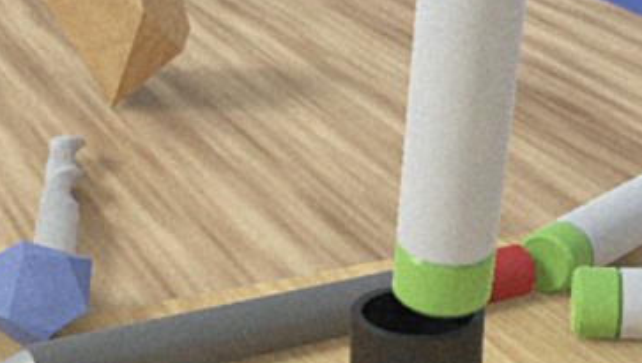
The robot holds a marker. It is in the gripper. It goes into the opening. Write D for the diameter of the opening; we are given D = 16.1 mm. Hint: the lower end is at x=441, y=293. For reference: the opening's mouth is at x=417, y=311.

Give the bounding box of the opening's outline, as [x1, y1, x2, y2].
[361, 288, 473, 335]
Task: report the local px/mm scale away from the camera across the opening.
2.9
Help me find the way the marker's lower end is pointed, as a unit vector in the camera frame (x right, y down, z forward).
[-0.08, 0.86, 0.50]
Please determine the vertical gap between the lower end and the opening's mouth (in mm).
2.5
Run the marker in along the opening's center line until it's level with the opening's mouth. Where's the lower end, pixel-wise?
x=440, y=310
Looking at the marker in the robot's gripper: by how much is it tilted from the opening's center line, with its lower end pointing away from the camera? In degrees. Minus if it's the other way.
9
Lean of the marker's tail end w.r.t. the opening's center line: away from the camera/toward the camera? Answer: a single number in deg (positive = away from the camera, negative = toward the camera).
-9
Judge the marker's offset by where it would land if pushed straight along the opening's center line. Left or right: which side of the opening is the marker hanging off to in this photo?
right
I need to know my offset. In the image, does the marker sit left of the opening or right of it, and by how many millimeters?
Right of it, 3.3 mm
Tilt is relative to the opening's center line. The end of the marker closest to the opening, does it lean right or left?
It leans left.
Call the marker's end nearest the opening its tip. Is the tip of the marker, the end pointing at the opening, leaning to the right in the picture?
No
